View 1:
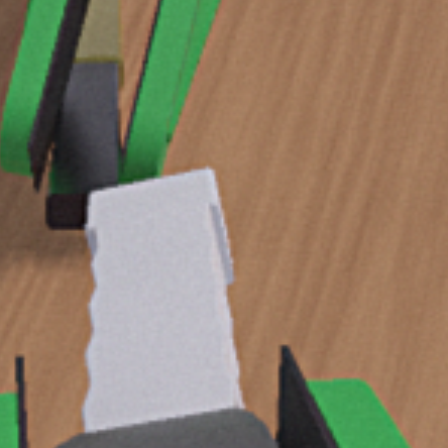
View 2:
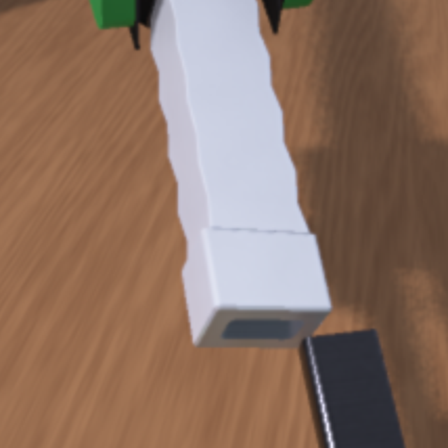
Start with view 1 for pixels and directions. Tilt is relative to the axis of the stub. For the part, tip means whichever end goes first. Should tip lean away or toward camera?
away
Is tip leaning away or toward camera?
toward
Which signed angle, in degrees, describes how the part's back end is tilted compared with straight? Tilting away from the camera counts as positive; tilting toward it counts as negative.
+3°
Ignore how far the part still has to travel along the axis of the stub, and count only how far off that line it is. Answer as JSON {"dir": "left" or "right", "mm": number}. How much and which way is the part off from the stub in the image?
{"dir": "right", "mm": 8}
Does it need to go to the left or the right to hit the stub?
left
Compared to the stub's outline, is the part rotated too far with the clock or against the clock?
against
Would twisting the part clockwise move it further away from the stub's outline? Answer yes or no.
No
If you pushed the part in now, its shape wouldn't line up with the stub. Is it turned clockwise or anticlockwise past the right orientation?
It's turned anticlockwise past it.
